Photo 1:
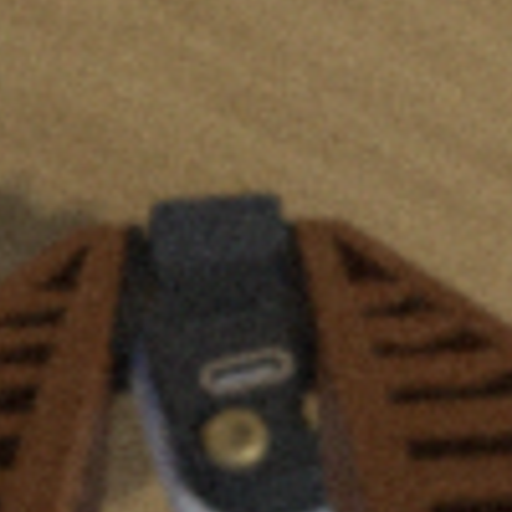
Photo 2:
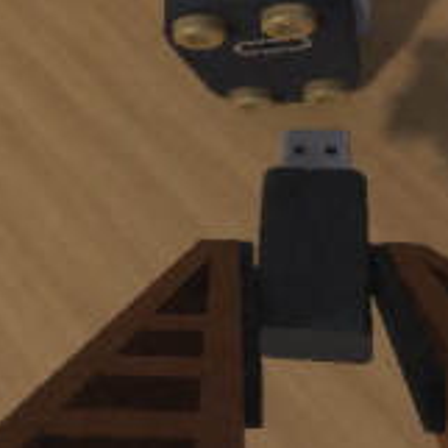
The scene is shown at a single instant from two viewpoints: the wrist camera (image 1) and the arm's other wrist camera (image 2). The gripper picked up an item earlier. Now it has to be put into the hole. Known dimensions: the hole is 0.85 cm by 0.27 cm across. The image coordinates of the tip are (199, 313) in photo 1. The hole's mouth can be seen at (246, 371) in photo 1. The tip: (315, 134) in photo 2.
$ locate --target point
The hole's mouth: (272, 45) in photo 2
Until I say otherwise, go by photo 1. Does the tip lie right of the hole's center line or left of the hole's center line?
left
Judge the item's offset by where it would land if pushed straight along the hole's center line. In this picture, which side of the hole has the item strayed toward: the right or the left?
It has strayed toward the left.
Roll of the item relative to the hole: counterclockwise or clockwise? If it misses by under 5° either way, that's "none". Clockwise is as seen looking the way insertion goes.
clockwise
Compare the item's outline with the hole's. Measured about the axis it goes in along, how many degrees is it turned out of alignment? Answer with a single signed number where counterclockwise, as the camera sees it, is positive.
-9 degrees
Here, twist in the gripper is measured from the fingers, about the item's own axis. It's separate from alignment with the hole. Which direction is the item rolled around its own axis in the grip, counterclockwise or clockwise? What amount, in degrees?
counterclockwise, 5°
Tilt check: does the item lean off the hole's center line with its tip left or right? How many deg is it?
left, 5°
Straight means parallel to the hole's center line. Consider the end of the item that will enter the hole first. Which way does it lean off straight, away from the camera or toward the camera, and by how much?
Away from the camera, 22°
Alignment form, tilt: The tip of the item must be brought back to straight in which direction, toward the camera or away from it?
The tip must be brought back 22° toward the camera.
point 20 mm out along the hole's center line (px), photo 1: (242, 254)
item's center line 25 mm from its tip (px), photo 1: (217, 232)
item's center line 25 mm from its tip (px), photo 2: (312, 336)
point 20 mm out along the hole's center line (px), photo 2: (279, 205)
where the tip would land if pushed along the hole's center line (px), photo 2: (309, 42)
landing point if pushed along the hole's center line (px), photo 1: (204, 379)
